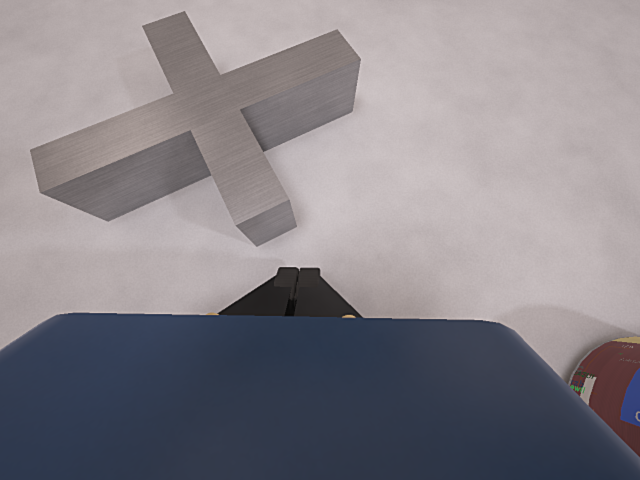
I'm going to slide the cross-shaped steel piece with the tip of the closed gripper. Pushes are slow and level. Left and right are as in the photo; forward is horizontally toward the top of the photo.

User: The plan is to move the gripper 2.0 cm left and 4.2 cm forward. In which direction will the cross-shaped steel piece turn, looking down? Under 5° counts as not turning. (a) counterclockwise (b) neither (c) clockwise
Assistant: b

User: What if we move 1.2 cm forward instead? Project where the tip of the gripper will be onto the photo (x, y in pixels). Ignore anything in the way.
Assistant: (300, 253)

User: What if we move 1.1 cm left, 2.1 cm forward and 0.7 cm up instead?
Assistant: (275, 231)
